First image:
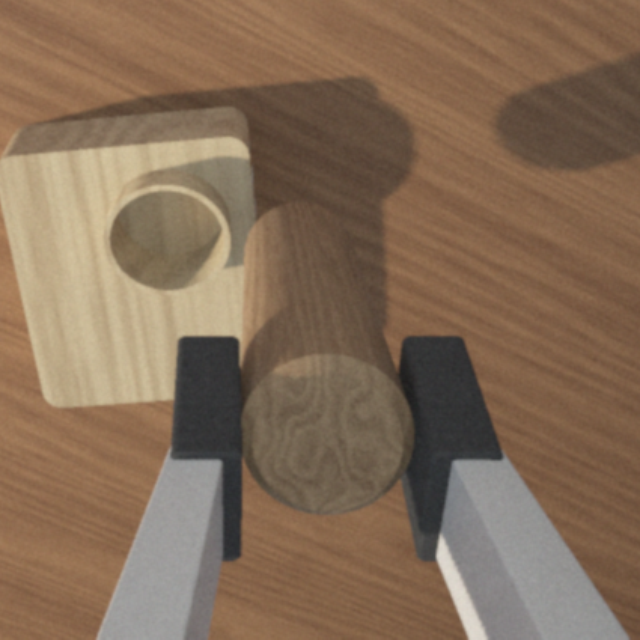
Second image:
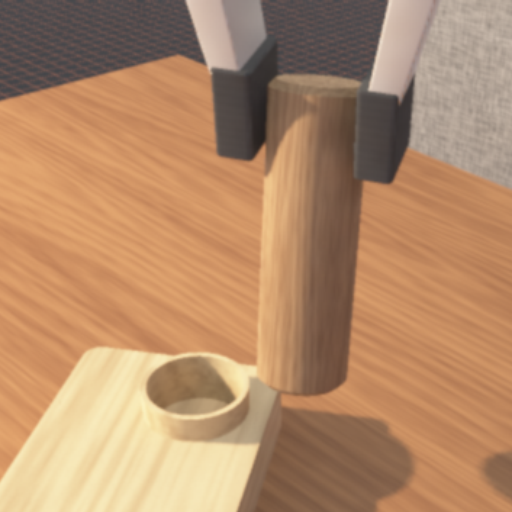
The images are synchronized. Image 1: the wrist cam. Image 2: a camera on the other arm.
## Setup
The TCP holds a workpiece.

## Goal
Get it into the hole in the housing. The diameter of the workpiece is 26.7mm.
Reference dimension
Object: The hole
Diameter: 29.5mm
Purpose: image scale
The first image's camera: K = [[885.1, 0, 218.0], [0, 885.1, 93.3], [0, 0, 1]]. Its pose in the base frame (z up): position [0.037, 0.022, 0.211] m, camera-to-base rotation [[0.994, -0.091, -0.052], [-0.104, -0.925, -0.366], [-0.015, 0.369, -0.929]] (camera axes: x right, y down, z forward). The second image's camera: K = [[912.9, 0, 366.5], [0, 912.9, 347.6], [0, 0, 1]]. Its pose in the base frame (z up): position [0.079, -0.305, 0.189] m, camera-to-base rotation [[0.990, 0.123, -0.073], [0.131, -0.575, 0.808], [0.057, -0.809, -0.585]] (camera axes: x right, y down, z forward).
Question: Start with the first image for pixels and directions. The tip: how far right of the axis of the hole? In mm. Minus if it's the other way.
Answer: 33.0
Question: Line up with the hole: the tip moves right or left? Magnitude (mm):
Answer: 33.0 mm left
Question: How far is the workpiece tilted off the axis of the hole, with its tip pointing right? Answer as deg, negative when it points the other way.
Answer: 1
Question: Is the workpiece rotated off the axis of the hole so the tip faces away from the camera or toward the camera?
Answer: Away
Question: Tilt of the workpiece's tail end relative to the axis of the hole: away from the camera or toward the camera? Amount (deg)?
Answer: 13° toward
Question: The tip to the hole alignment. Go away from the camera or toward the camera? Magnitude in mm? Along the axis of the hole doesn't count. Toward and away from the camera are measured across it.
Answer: 2.1 mm away
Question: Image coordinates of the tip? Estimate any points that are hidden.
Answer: (298, 252)
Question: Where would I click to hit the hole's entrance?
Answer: (166, 241)
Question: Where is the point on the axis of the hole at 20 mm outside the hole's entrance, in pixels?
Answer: (160, 286)
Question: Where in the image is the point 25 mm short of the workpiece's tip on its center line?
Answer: (304, 291)
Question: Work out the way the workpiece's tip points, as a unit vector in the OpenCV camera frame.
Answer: [0.04, -0.16, 0.99]
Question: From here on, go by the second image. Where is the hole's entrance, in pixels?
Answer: (195, 384)
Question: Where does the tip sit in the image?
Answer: (301, 379)
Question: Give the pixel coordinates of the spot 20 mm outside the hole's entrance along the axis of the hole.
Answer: (191, 330)
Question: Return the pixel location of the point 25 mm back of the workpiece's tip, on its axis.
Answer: (306, 299)
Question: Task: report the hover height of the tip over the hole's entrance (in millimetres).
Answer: 8.2
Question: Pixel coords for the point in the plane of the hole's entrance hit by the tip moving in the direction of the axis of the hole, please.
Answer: (301, 400)
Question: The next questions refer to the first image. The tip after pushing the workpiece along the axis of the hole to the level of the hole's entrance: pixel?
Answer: (296, 235)
